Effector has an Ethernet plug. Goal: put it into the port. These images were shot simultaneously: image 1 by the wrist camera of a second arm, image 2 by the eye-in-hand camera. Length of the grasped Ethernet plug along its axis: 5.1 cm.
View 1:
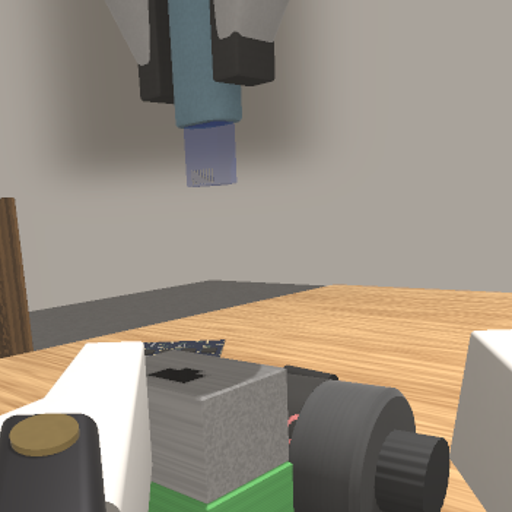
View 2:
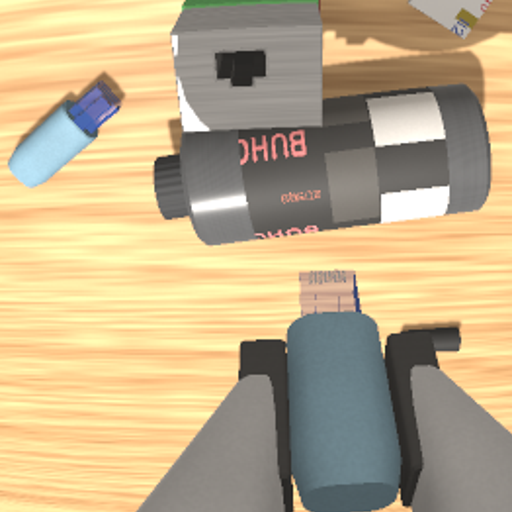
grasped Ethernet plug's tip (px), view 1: (211, 185)
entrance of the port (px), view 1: (176, 375)
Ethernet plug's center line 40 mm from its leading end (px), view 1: (203, 16)
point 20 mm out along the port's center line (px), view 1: (169, 283)
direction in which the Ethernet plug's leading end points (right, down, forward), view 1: [0.06, 0.97, 0.22]
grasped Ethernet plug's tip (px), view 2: (326, 281)
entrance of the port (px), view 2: (240, 64)
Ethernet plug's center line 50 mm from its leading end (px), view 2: (349, 495)
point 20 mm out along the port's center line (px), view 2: (235, 98)
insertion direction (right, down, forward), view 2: [-0.06, -0.63, 0.78]
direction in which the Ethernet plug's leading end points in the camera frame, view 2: [-0.06, -0.63, 0.78]
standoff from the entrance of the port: 41 mm
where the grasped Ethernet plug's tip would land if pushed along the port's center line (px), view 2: (315, 179)
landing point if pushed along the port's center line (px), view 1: (219, 338)
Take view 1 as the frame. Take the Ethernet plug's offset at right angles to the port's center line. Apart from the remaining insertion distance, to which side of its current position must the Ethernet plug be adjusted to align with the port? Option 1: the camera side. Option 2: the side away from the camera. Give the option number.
1
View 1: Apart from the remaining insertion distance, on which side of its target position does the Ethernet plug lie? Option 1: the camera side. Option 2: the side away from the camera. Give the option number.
2
